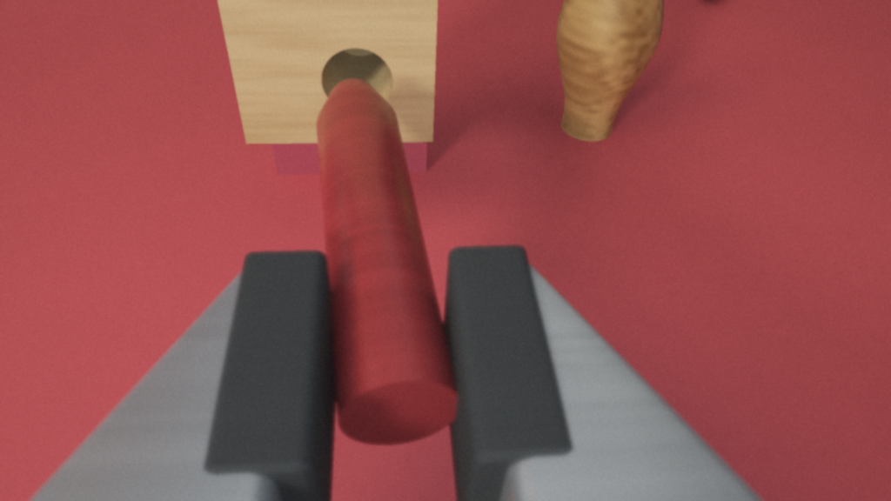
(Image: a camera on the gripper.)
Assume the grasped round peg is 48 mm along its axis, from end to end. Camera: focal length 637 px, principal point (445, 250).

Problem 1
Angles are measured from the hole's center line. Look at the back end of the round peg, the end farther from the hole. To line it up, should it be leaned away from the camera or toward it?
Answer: Toward it
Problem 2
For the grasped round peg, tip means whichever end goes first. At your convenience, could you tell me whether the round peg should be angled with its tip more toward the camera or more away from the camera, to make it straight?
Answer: Away
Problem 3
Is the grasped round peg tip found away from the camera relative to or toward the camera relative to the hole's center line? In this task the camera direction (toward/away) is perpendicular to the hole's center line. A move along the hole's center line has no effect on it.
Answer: Toward
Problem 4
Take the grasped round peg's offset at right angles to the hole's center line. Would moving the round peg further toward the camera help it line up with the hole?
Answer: No
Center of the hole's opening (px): (357, 81)
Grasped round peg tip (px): (353, 99)
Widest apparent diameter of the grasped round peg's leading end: 47 px
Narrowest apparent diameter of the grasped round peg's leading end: 40 px
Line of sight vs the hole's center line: 28°
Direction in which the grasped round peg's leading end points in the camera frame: [-0.18, -0.72, 0.68]
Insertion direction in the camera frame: [-0.08, -0.68, 0.73]
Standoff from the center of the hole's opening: 10.3 mm
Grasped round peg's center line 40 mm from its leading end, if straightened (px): (343, 328)
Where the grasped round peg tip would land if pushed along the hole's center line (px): (355, 63)
